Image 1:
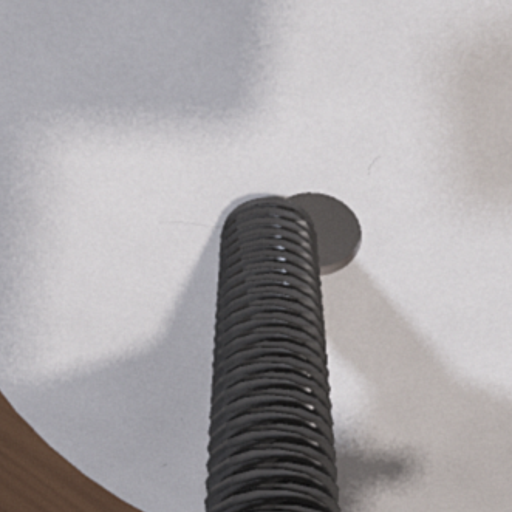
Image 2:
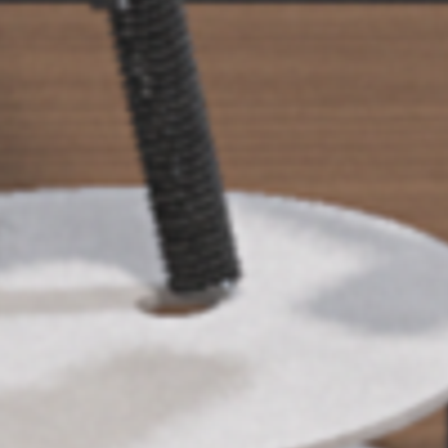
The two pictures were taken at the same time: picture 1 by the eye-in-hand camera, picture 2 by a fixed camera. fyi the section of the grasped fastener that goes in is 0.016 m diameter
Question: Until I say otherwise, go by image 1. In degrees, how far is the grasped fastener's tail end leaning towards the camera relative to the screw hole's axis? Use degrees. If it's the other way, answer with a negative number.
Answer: -6.4

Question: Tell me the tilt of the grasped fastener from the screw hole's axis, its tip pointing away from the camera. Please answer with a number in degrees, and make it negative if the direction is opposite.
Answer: -6.4

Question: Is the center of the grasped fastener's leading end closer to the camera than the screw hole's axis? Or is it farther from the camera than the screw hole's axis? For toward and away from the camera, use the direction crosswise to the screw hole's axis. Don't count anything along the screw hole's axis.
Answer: Closer

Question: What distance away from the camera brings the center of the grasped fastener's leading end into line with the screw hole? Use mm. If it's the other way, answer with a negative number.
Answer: 0.7

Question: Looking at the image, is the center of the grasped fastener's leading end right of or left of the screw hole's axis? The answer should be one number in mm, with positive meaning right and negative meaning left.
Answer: -7.3

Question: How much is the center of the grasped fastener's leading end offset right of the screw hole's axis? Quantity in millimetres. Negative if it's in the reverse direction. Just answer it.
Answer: -7.3
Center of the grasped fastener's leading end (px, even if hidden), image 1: x=268, y=232
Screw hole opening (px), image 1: x=312, y=235
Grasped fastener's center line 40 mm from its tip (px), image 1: x=271, y=435
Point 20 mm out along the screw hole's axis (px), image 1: x=304, y=308
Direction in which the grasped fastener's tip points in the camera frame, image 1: [-0.06, -0.67, 0.74]
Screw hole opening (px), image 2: x=177, y=303
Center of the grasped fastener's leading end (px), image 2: x=206, y=284
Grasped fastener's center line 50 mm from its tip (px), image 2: x=152, y=43
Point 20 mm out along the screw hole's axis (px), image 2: x=173, y=206
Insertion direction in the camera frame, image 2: [0.02, 0.93, 0.37]
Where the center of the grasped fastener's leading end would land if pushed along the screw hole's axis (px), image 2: x=206, y=295
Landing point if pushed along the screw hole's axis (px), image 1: x=270, y=225

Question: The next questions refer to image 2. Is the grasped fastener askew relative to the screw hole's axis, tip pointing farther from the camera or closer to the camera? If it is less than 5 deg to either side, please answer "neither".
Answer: neither

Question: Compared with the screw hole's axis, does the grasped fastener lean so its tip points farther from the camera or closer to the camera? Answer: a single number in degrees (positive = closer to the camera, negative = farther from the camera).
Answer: -0.5
